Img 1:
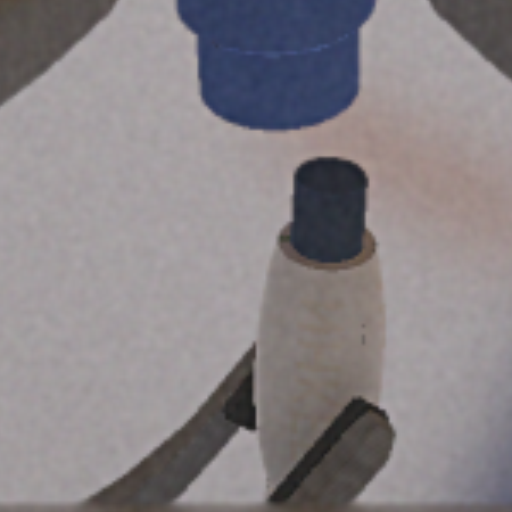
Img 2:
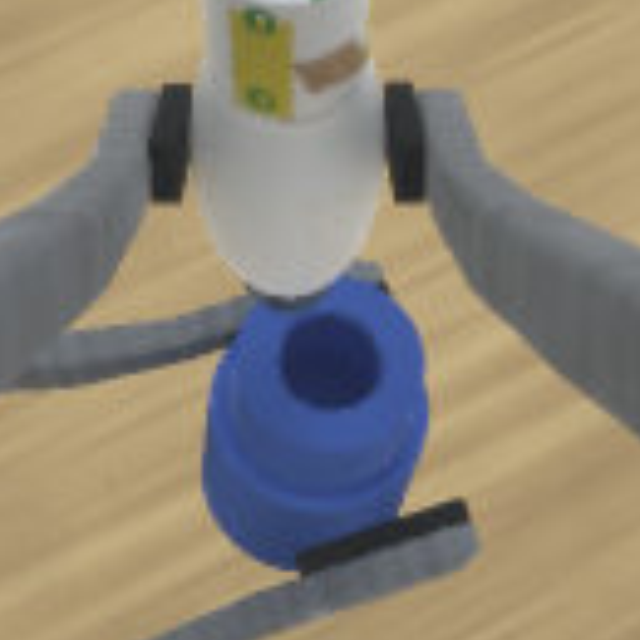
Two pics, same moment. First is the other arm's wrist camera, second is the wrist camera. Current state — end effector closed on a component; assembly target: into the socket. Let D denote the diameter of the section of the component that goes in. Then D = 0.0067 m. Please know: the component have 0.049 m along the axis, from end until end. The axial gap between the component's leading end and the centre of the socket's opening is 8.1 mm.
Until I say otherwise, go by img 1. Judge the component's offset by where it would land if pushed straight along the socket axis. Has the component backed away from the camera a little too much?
No
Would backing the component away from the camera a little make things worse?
No
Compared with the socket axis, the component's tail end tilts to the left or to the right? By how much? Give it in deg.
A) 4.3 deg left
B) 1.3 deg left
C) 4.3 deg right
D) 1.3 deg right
A
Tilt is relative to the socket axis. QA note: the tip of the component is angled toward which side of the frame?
Right
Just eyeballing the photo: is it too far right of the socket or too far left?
It's too far right.
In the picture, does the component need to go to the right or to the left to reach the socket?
It needs to go to the left.
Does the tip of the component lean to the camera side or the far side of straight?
It leans to the far side, by 6.1°.
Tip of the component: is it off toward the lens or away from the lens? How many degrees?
Away from the lens, 6.1°
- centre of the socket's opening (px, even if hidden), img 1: (279, 84)
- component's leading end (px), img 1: (331, 174)
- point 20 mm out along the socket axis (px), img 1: (286, 262)
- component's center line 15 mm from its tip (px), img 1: (322, 316)
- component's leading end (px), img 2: (288, 269)
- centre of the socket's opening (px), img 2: (330, 360)
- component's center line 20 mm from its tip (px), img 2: (287, 158)
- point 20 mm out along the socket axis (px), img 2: (359, 237)
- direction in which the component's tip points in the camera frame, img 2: [0.00, 0.42, 0.91]
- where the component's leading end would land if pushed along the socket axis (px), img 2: (279, 317)
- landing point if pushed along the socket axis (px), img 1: (329, 99)
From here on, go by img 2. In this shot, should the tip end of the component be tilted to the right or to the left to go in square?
It should be tilted to the left.
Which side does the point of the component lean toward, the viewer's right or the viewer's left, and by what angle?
The viewer's right, 3.3°
